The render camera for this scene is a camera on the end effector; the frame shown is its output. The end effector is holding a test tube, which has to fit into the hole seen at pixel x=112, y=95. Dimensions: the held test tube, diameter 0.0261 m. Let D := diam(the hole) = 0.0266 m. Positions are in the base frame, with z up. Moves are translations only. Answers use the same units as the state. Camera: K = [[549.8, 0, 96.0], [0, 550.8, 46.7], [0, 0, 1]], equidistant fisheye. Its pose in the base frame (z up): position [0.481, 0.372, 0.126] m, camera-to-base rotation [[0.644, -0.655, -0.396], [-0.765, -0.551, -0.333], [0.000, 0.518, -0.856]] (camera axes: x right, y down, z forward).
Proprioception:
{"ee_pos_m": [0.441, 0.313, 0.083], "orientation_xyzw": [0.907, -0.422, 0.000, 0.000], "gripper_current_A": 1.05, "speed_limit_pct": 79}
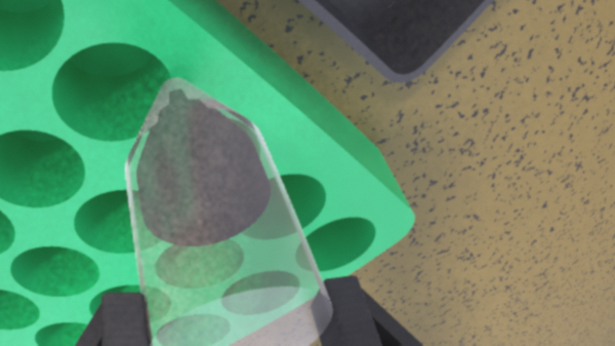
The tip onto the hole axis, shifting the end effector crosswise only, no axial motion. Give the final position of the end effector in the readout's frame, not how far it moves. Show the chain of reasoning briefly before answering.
Now at [0.441, 0.313, 0.083]
Move by [-0.010, 0.009, 0.000]
x: 0.441 - 0.010 = 0.431
y: 0.313 + 0.009 = 0.322
z: 0.083 + 0.000 = 0.083
Answer: [0.431, 0.322, 0.083]
